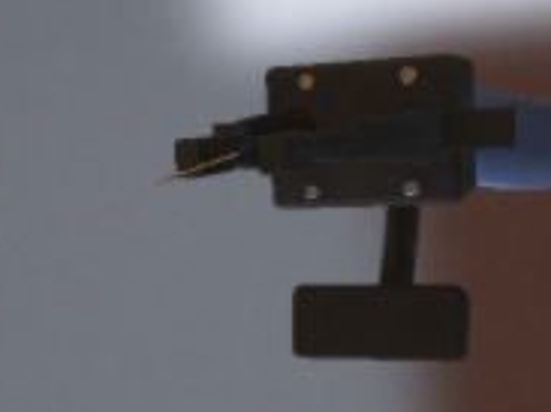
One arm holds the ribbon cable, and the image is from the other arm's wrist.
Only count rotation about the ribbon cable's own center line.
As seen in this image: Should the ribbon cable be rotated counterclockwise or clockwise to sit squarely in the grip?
clockwise
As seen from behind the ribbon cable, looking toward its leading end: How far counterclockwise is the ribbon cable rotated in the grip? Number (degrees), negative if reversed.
-15
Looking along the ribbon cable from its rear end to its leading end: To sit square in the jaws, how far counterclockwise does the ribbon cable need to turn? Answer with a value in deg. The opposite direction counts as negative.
+15
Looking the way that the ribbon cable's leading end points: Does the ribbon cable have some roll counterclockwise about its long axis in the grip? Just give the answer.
no
